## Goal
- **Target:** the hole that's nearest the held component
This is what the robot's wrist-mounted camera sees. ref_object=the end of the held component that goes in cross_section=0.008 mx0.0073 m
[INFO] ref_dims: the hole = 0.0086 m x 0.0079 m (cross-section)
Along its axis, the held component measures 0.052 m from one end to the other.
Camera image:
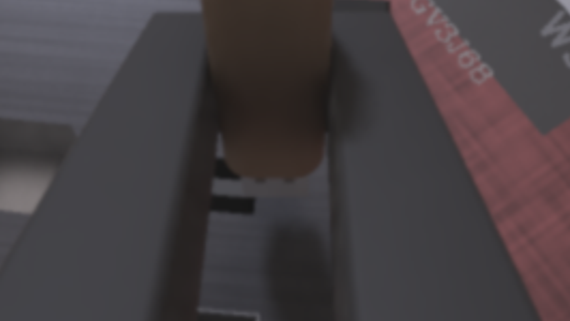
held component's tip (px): [276, 171]
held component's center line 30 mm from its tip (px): [270, 52]
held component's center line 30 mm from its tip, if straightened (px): [270, 52]
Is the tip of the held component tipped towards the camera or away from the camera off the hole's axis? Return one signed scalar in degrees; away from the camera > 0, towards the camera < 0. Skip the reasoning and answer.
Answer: 0
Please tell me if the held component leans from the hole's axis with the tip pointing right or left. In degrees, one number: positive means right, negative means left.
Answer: 0
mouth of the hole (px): [224, 185]
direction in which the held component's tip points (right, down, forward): [0.00, 0.55, 0.84]
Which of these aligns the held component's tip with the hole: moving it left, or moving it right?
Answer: left
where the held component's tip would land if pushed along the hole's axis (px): [277, 189]
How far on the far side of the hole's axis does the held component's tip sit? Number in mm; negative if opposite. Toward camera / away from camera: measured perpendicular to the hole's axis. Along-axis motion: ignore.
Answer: -1
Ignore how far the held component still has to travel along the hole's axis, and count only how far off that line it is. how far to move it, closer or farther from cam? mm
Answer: farther, 1 mm
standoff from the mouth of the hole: 6 mm
